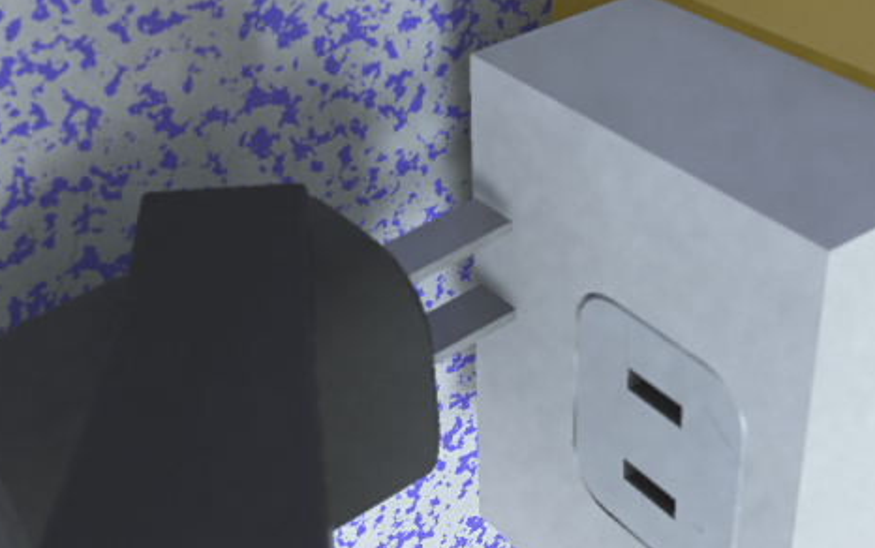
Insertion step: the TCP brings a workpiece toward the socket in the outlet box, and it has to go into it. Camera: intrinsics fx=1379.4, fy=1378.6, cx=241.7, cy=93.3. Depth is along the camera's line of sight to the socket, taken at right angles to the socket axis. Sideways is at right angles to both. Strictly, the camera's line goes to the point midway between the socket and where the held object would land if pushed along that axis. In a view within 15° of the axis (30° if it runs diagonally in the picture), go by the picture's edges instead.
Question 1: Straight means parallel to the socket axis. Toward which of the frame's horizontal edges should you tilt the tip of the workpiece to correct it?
Toward the bottom edge
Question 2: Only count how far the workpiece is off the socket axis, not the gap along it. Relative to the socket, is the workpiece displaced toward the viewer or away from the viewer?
Away from the viewer
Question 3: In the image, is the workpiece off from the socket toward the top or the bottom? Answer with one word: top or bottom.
top
